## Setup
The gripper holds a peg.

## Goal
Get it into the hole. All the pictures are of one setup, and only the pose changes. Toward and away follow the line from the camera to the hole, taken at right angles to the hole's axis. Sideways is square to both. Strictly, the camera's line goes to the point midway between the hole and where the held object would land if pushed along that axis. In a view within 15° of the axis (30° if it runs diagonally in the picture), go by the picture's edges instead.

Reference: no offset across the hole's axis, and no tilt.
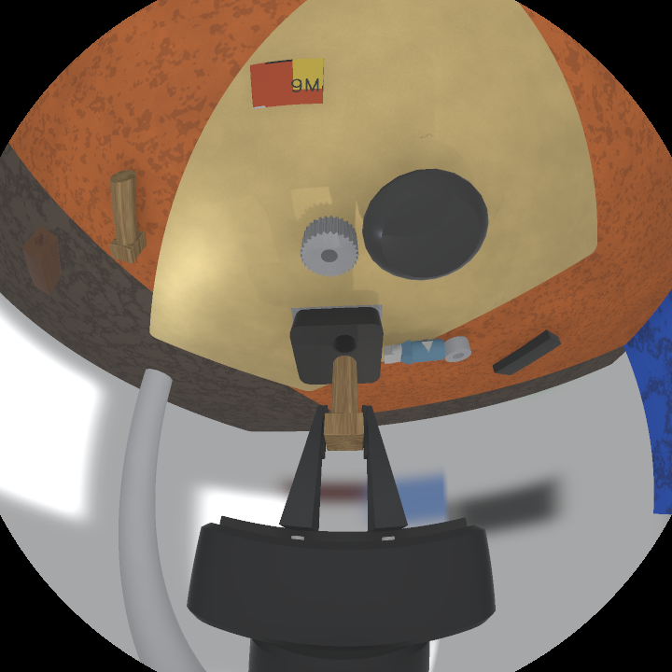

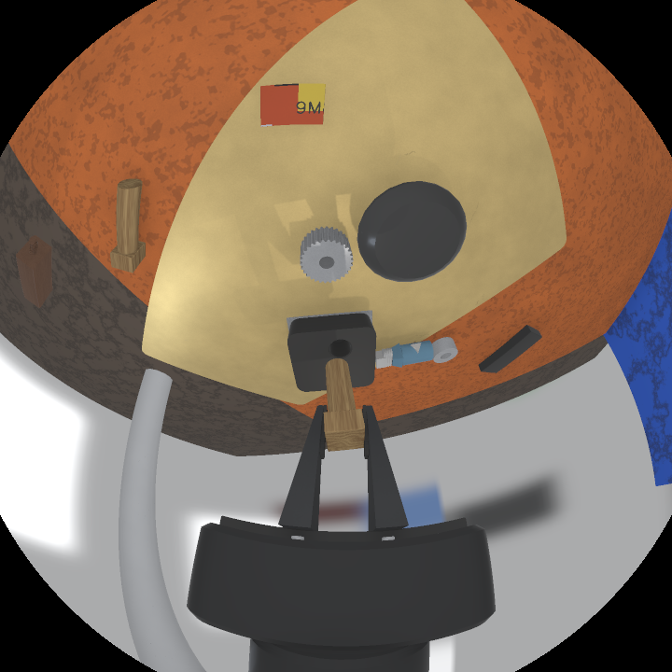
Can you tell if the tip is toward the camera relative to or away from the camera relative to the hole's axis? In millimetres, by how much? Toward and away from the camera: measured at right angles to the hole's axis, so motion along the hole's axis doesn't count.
toward, 4 mm

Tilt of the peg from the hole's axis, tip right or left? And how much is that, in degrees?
0°

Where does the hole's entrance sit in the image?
[340, 349]

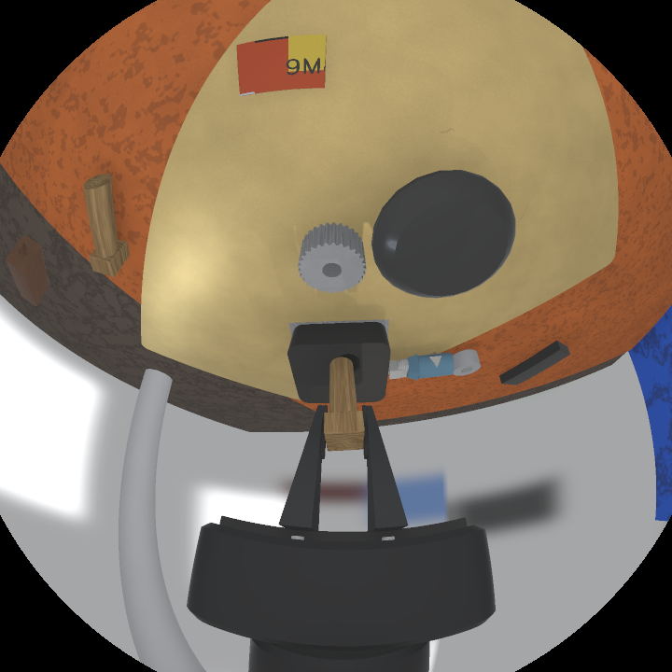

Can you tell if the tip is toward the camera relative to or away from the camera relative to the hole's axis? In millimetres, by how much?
away, 1 mm

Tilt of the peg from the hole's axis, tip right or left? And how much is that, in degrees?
left, 2°

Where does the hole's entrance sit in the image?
[348, 364]

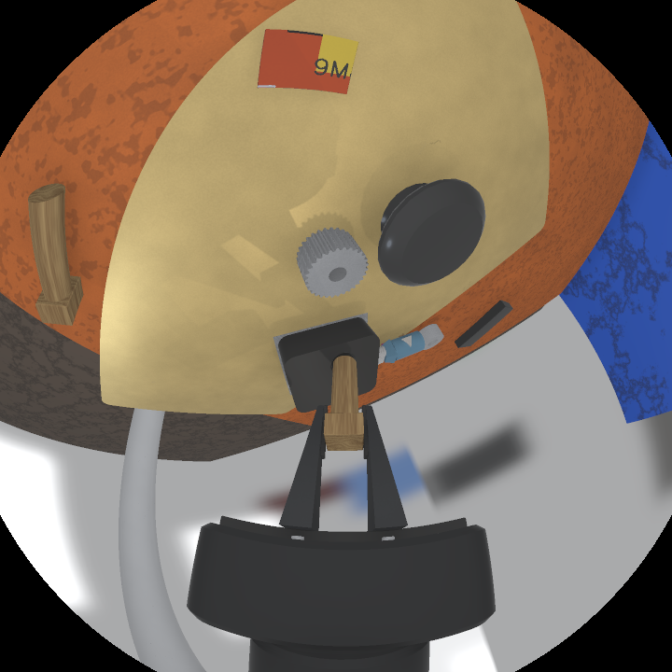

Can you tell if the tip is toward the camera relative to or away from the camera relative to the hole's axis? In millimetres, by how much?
toward, 3 mm

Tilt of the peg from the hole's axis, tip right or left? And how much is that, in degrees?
right, 20°

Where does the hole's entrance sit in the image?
[343, 363]

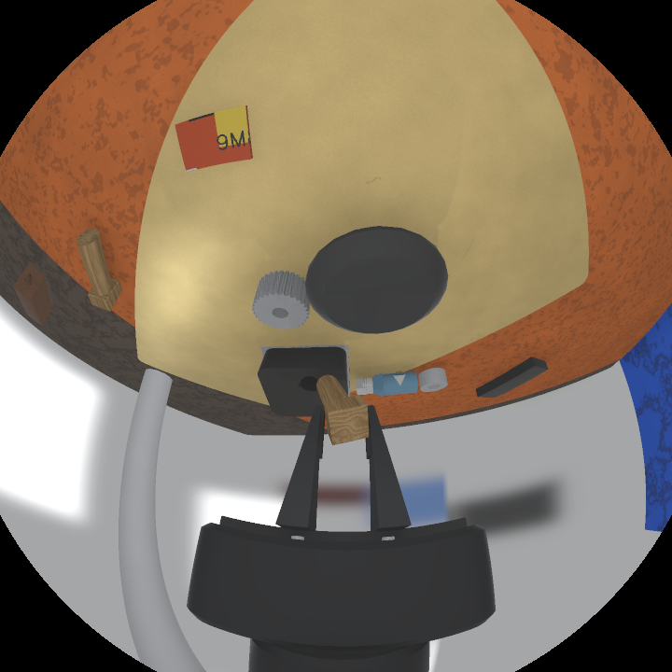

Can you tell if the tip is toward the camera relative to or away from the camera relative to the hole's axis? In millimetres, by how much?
toward, 12 mm

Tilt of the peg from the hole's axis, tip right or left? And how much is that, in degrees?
left, 11°

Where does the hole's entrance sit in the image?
[310, 384]

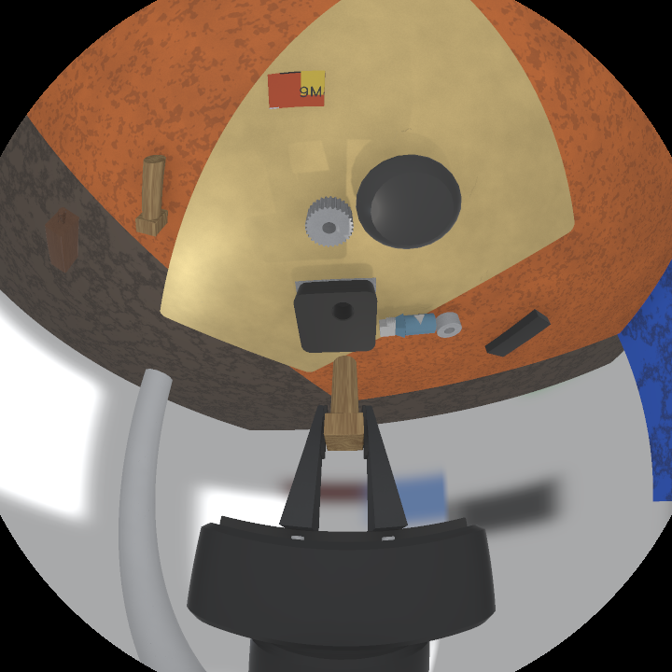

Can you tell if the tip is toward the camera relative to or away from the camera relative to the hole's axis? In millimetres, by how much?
away, 10 mm

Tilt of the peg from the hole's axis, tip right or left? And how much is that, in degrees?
0°

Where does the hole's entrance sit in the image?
[342, 311]

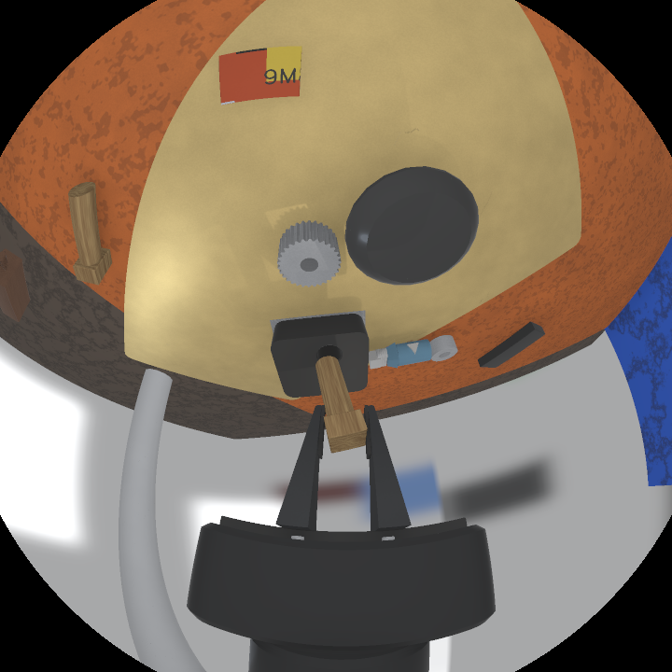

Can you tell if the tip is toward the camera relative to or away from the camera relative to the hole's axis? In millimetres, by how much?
toward, 1 mm

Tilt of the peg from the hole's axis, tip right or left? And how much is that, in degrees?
left, 7°

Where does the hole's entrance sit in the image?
[329, 355]

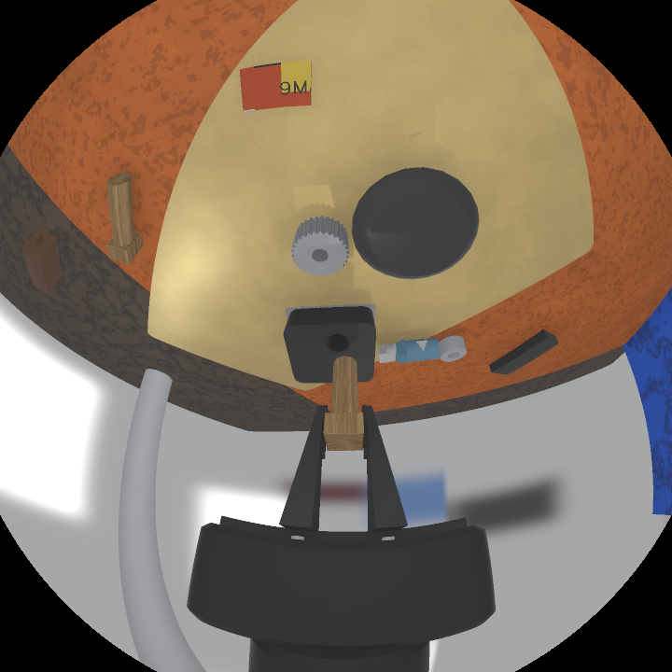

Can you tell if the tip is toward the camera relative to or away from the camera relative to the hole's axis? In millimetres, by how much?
0 mm

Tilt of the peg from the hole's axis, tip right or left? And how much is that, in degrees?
0°

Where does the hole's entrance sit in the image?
[338, 343]
